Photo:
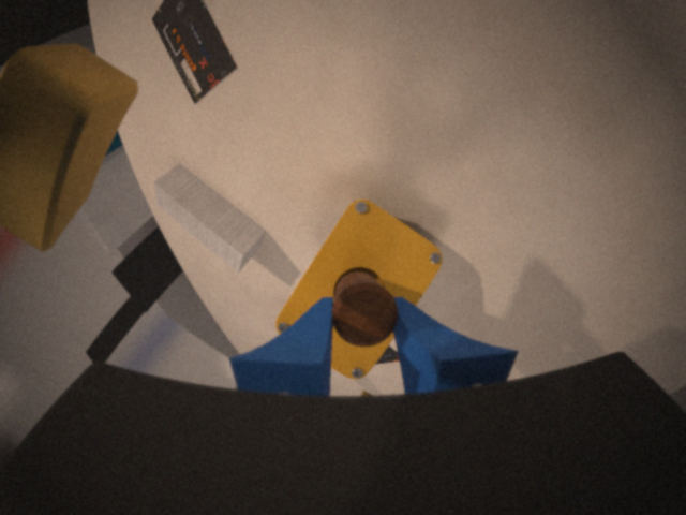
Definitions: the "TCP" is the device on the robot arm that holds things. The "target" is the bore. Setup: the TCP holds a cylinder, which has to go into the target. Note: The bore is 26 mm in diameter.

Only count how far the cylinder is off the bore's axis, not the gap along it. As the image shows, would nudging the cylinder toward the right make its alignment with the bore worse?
No

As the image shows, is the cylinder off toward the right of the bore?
No

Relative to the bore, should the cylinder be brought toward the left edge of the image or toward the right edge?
It should be brought toward the right edge.
